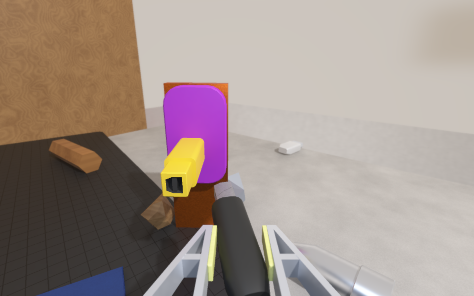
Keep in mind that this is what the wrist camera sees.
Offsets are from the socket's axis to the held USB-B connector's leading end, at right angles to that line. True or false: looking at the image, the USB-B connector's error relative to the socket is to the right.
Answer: True

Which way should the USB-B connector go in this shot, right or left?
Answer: It should go left.

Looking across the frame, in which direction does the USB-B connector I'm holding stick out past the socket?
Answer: To the right.

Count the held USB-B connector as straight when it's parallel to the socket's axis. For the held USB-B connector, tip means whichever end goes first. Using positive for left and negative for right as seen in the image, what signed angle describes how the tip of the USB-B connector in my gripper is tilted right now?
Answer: 14°

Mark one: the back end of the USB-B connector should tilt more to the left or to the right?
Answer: left

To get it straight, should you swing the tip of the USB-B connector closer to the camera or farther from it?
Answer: farther
